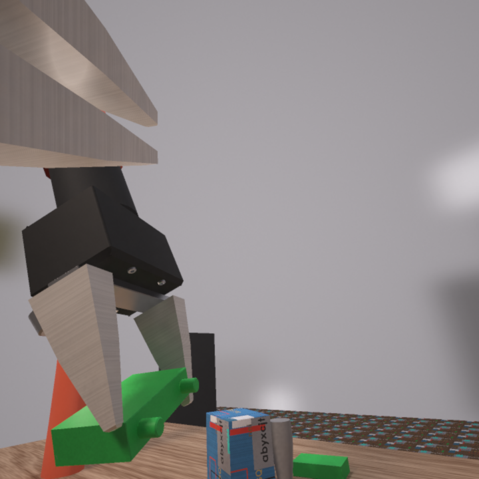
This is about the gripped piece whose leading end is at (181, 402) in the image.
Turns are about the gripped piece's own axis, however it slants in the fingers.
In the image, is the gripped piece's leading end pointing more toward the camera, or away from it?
toward

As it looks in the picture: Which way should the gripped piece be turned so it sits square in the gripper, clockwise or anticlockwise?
clockwise

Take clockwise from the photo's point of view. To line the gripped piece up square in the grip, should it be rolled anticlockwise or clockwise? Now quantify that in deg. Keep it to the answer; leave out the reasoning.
18° clockwise

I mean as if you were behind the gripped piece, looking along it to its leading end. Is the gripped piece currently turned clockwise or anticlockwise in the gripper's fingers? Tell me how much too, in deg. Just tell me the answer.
18° clockwise

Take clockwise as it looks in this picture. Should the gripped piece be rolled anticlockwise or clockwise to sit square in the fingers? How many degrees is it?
18° clockwise
